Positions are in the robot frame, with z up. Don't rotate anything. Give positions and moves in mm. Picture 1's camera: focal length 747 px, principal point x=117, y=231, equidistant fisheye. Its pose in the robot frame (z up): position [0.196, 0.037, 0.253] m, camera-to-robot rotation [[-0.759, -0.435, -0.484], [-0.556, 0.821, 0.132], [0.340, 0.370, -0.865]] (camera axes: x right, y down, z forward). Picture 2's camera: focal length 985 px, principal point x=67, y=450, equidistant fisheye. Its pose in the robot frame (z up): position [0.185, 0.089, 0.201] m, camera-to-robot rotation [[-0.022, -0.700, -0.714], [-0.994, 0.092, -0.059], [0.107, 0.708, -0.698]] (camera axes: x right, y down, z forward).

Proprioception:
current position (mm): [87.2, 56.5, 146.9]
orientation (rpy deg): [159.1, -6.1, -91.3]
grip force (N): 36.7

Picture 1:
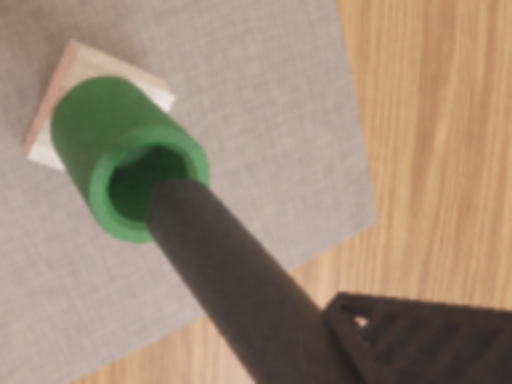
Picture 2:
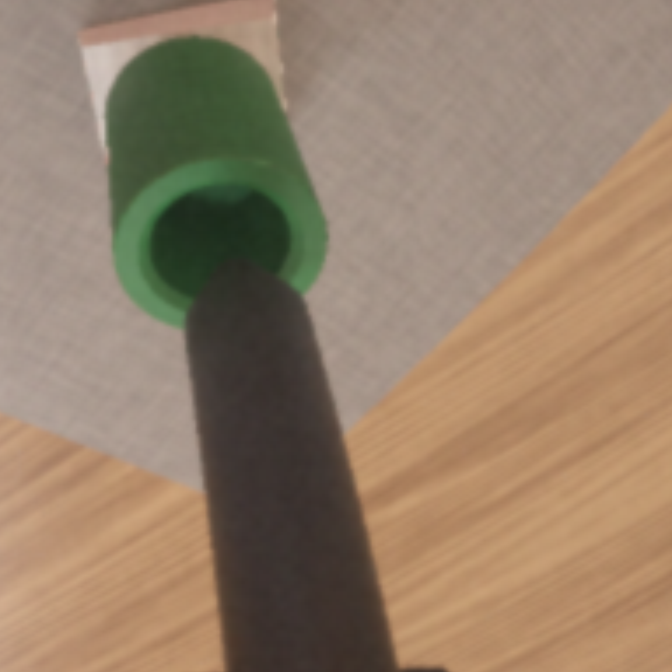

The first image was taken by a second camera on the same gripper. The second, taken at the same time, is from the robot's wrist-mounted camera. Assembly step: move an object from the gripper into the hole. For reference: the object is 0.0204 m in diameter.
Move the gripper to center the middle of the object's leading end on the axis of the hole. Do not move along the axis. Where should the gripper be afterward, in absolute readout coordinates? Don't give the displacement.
[87.8, 58.2, 146.7]

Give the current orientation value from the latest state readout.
[159.1, -6.1, -91.3]
